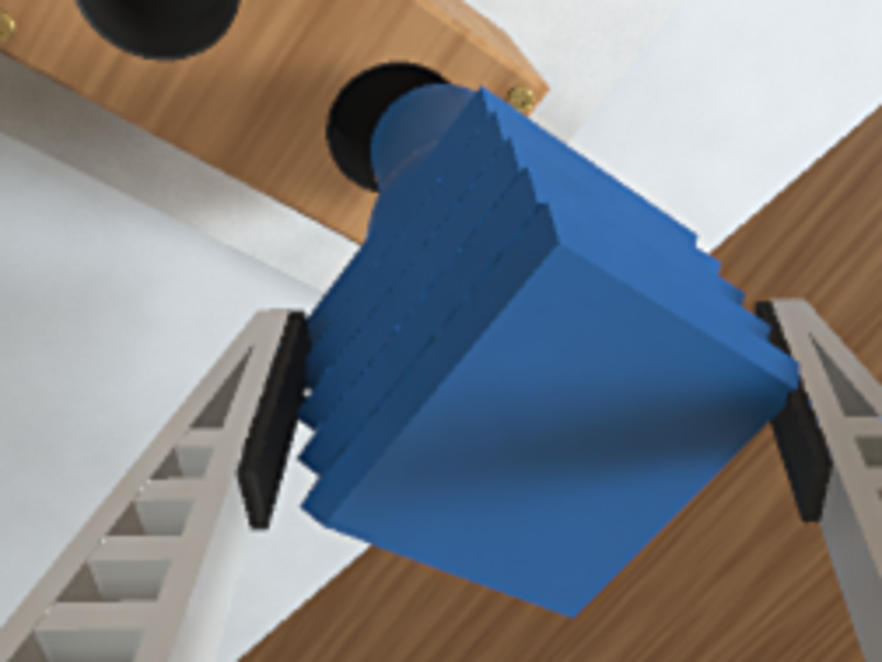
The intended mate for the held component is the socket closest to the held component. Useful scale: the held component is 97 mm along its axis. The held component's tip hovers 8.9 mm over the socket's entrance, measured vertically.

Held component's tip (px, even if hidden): (439, 147)
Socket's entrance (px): (397, 130)
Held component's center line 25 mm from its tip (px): (462, 201)
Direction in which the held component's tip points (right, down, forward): [-0.22, -0.53, 0.82]
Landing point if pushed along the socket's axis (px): (432, 131)
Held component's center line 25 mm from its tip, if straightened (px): (464, 201)
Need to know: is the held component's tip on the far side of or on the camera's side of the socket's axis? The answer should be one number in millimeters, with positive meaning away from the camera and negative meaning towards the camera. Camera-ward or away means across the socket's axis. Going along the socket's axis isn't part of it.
3.1
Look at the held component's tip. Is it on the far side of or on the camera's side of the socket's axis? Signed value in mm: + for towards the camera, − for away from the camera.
-3.1
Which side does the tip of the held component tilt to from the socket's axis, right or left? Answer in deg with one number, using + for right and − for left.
1
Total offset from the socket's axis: 7.4 mm
